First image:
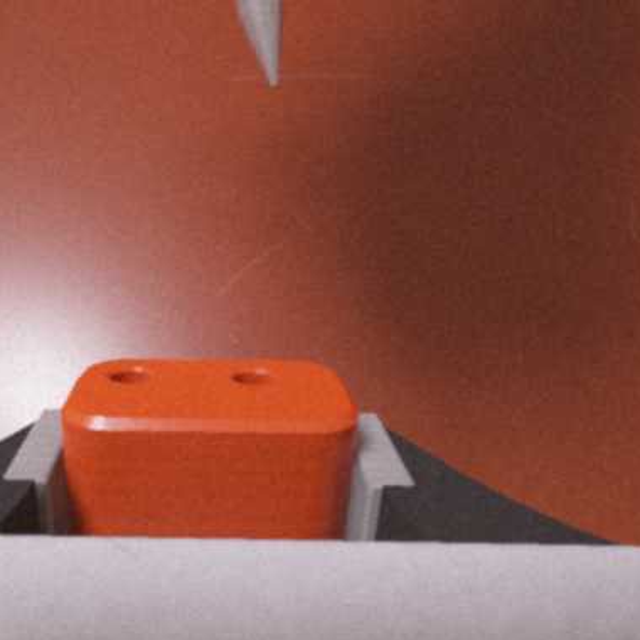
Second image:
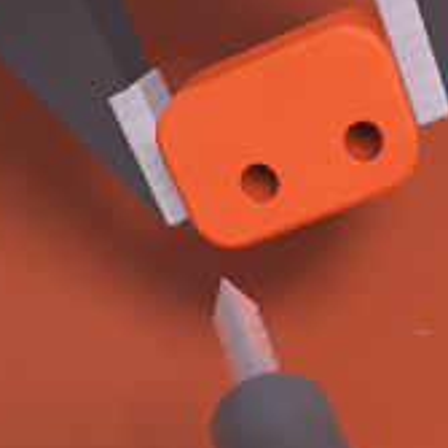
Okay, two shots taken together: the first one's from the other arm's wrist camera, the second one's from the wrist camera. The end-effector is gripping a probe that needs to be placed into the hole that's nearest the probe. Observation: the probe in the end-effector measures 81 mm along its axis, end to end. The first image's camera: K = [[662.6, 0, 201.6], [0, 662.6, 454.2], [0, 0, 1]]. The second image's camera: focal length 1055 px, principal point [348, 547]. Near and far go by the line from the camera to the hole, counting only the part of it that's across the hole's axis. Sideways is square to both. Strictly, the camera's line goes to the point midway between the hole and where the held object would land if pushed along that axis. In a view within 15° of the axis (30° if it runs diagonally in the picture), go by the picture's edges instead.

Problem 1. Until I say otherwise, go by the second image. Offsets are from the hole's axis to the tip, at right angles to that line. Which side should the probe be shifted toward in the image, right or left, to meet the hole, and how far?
Left, 1.4 mm

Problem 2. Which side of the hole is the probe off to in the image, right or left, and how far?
Right, 1.4 mm

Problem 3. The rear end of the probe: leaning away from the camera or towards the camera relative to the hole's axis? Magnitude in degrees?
2 degrees away

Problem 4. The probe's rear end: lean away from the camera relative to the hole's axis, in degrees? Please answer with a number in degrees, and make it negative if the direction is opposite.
2

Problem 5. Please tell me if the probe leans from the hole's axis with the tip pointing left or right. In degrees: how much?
22 degrees left

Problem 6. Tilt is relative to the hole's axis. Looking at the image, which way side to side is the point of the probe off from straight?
Left

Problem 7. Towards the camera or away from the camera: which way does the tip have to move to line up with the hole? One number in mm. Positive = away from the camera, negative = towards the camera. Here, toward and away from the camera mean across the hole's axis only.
-2.4

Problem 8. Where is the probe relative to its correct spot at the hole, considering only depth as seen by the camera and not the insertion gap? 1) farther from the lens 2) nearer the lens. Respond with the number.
1
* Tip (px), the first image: [274, 86]
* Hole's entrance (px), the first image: [254, 377]
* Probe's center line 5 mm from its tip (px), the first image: [266, 42]
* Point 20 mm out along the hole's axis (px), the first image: [261, 229]
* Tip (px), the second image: [224, 281]
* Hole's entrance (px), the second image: [259, 184]
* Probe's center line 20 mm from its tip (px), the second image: [254, 370]
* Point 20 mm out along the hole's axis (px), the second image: [240, 222]
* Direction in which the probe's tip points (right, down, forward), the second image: [-0.26, -0.69, 0.68]
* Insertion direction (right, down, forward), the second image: [0.06, -0.55, 0.83]
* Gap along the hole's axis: 36.1 mm
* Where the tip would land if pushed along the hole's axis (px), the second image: [260, 202]
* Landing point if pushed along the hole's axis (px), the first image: [259, 370]

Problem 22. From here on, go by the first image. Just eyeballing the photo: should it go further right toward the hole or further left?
It should go further left.

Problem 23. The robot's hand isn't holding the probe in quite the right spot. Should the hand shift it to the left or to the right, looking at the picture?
It should shift it to the left.
